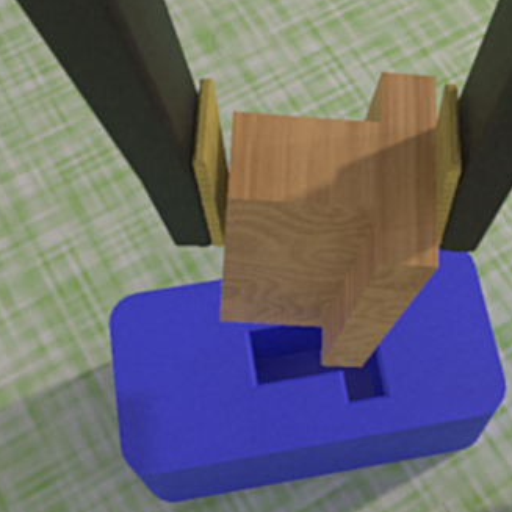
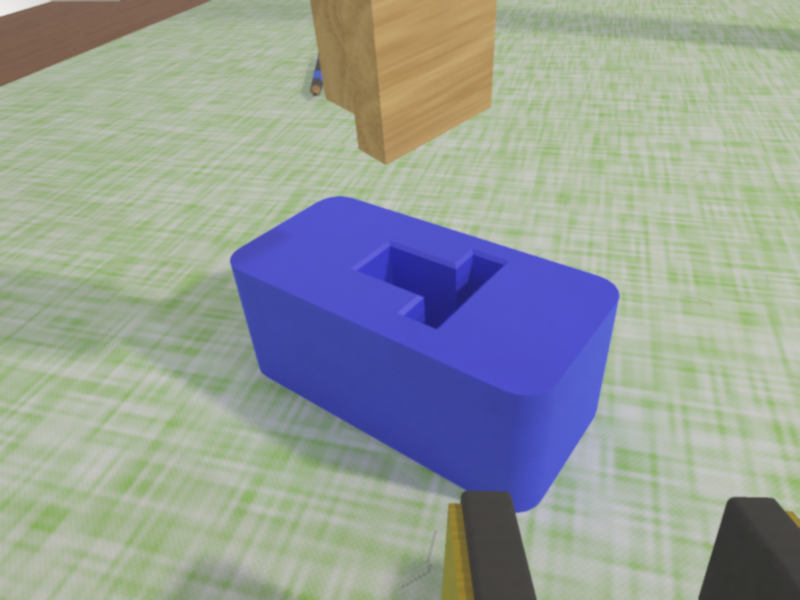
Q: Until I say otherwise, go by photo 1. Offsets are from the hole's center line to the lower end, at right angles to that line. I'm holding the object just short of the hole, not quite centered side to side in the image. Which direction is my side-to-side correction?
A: Rightward.

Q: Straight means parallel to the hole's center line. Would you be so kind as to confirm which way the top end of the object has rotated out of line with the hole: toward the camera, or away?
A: Toward

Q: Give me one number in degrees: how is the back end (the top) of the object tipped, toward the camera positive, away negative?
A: +6°

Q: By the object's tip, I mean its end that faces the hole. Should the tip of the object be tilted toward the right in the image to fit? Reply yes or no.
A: yes

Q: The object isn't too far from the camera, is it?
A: No, it isn't.

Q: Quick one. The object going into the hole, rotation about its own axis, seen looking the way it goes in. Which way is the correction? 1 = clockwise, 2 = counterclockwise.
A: 2

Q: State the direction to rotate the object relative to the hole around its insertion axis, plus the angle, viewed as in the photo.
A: counterclockwise, 11°

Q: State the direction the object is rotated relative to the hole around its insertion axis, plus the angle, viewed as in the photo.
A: clockwise, 11°
